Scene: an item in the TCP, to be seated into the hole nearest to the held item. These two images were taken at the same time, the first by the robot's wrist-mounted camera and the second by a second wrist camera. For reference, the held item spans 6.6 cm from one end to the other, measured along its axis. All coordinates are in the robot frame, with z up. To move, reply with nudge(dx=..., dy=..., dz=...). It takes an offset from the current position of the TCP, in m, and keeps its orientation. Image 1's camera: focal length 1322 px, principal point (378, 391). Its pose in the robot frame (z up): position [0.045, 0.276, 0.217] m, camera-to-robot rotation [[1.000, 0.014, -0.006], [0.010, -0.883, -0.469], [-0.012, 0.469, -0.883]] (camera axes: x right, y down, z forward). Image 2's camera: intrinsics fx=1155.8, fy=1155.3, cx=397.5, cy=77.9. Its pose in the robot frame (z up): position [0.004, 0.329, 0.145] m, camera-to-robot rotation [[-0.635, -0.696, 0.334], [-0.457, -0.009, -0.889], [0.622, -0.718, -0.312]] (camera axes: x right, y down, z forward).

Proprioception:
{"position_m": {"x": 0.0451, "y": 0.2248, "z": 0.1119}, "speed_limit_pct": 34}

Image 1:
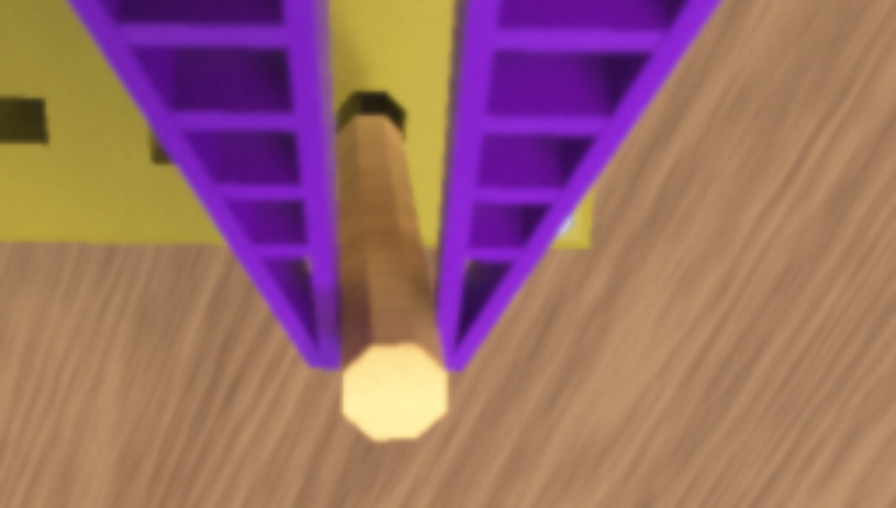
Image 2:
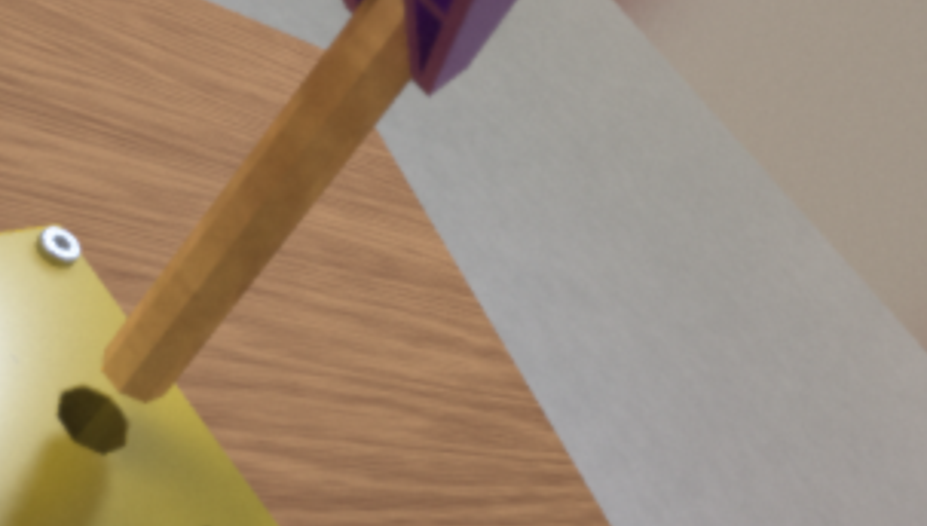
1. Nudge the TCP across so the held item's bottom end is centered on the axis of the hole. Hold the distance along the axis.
nudge(dx=0.0000, dy=0.0004, dz=0.0000)
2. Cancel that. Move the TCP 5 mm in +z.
nudge(dx=0.0000, dy=0.0000, dz=0.0050)
